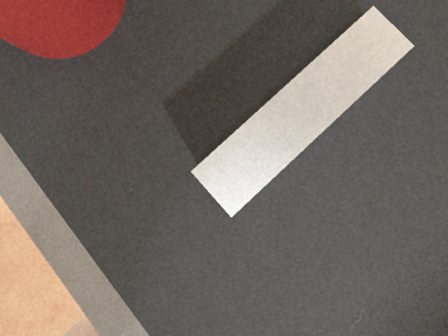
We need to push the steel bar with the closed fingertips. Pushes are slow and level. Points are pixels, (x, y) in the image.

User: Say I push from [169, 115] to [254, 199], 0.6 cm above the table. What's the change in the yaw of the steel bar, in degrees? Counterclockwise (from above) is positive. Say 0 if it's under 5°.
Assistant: 33
